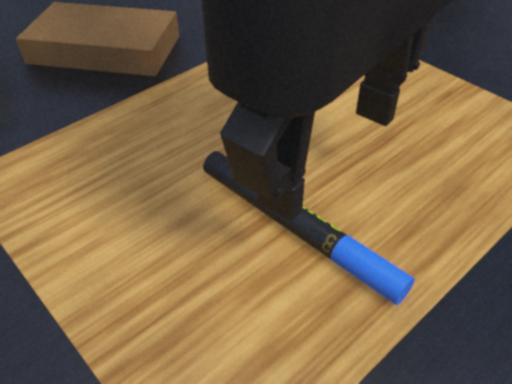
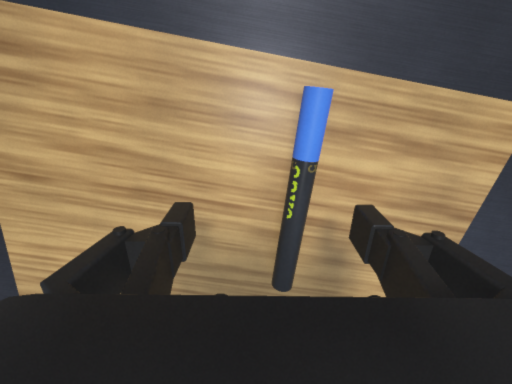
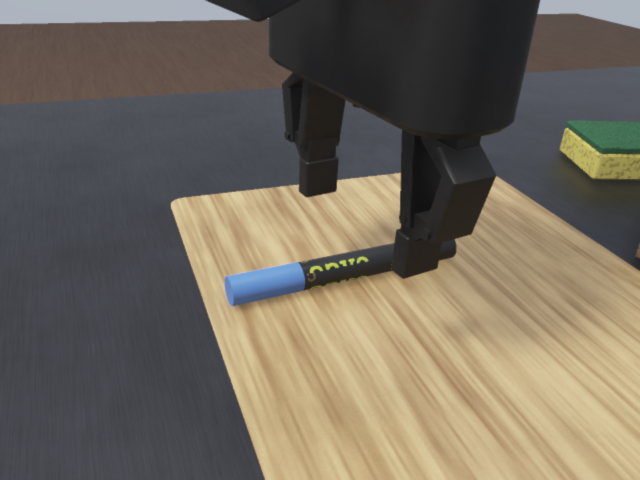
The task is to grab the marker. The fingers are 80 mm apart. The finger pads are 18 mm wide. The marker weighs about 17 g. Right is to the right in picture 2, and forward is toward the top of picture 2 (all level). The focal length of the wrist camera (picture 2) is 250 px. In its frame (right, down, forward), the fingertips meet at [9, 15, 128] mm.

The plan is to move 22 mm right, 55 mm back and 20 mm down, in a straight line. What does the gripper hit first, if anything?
Nothing

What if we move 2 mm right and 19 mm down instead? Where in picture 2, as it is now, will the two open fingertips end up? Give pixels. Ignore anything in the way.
[205, 203] and [343, 205]

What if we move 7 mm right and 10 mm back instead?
[209, 236] and [360, 238]
